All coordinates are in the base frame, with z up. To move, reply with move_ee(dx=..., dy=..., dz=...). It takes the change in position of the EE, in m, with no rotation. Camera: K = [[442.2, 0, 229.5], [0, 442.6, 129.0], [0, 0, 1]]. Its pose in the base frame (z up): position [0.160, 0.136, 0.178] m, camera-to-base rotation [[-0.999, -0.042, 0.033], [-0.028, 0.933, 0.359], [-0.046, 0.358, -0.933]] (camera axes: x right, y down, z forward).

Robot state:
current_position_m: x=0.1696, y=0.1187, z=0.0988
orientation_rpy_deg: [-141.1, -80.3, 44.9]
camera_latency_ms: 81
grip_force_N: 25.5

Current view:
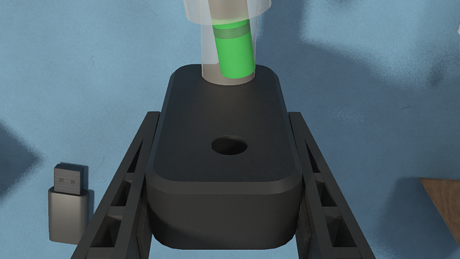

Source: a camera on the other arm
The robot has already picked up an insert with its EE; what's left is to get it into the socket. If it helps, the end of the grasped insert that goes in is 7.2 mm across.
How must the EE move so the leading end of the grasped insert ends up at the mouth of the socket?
move_ee(dx=0.0015, dy=0.0180, dz=-0.0037)
